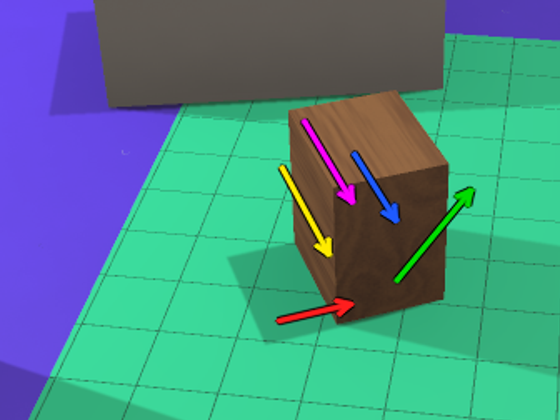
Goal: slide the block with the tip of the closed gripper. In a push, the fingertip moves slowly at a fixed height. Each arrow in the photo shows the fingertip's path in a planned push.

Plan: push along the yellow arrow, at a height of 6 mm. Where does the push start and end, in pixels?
From (282, 167) to (329, 254)

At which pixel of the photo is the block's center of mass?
(366, 205)

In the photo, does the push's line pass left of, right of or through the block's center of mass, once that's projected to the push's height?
Left of it

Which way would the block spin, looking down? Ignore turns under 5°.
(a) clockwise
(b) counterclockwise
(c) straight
b
